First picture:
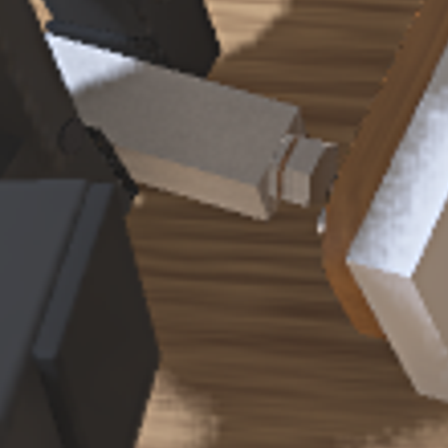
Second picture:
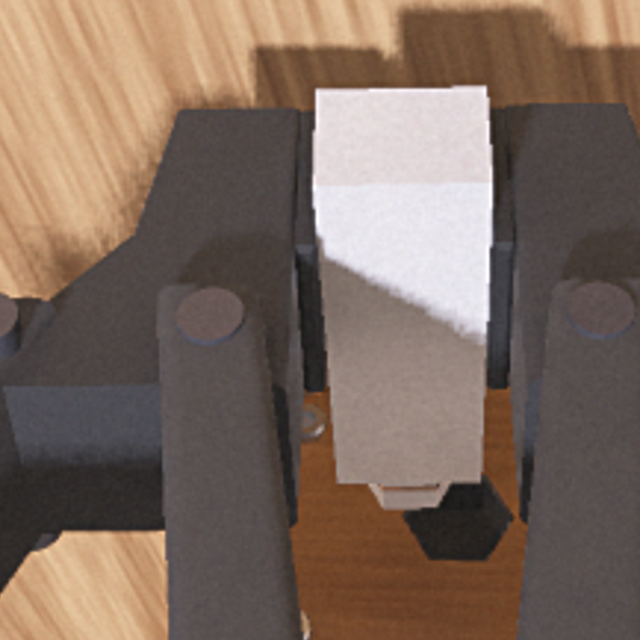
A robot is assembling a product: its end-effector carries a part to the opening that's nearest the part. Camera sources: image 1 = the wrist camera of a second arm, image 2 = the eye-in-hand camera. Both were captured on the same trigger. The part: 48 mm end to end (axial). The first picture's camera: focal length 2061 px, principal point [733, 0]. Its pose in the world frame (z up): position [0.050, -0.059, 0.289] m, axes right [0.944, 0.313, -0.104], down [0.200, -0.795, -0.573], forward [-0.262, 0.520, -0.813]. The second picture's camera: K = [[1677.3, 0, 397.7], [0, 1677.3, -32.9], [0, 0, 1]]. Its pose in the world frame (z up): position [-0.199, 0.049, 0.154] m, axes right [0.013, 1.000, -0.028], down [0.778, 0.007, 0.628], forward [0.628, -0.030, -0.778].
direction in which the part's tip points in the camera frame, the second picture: [0.02, 0.71, 0.70]
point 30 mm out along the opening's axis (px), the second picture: [461, 315]
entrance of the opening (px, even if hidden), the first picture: [407, 168]
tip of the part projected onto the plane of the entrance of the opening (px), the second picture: [410, 528]
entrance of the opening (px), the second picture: [458, 516]
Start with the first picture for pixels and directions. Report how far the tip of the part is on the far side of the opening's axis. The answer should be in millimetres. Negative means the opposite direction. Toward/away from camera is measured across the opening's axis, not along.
-3.2
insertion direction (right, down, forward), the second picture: [0.01, 0.78, 0.63]
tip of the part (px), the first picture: [323, 176]
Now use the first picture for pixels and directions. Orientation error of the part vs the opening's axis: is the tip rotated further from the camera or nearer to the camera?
further
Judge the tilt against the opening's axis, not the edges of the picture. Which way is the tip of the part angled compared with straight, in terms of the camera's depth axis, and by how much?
Away from the camera, 5°
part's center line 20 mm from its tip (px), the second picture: [406, 348]
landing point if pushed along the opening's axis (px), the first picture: [390, 193]
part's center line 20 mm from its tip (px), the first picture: [184, 134]
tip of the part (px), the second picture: [409, 468]
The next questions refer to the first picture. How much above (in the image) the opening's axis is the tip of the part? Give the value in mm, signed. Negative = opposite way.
-3.6
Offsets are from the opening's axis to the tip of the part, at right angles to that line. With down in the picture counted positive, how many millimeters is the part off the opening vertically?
3.6 mm
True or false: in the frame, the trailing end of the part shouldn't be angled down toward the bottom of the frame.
False
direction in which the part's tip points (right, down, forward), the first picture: [0.95, 0.26, -0.18]
